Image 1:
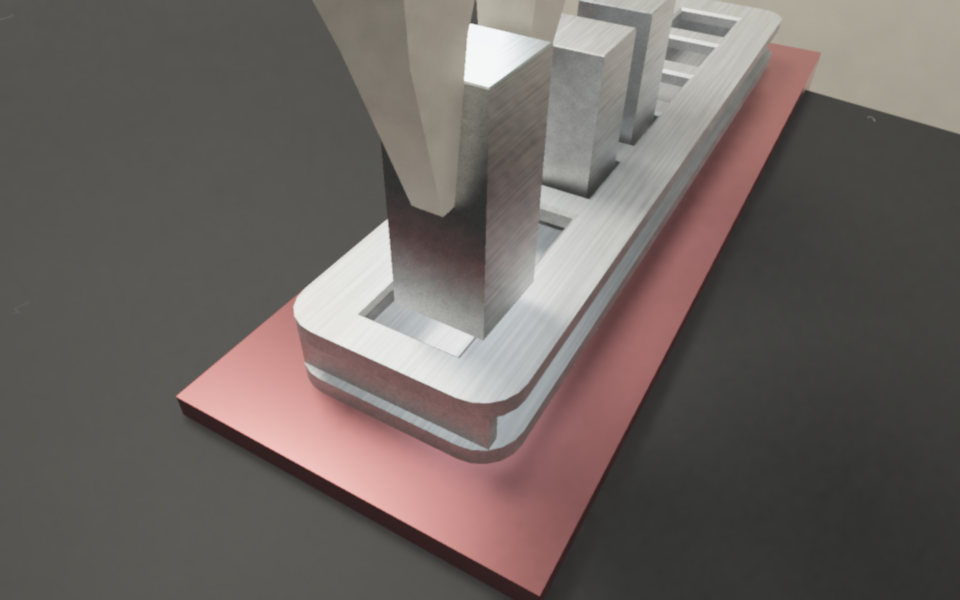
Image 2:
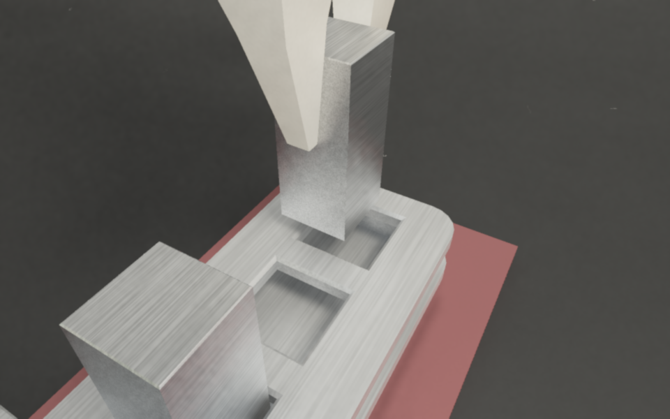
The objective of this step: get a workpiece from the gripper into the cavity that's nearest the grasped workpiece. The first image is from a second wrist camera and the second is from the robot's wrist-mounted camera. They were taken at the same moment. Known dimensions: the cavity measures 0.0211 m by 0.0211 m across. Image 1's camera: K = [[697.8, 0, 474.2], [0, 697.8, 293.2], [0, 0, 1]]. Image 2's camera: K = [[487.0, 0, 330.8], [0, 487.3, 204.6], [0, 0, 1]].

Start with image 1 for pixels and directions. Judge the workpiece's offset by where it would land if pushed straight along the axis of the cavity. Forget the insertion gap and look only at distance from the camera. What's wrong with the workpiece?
Too close to the camera.
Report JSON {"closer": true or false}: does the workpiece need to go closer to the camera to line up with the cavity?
{"closer": false}
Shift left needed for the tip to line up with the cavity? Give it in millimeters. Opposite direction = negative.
5.0
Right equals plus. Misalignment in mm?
5.0 mm
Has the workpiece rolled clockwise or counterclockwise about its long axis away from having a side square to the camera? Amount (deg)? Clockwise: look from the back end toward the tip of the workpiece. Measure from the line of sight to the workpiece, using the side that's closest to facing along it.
Clockwise, 32°
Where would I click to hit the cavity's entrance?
(439, 300)
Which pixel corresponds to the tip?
(465, 293)
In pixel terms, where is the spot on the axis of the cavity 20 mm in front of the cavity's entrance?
(436, 216)
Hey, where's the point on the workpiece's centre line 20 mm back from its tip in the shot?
(465, 203)
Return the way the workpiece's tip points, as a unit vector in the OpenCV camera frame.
[-0.01, 0.76, 0.65]
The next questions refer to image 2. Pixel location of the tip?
(331, 207)
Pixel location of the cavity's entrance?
(350, 227)
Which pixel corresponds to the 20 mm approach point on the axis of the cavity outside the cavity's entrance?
(352, 167)
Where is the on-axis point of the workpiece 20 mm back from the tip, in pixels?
(332, 144)
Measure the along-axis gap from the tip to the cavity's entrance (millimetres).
4.6 mm
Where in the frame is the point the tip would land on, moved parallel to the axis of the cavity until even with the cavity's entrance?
(331, 219)
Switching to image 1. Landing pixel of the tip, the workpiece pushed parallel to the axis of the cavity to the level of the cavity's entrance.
(465, 311)
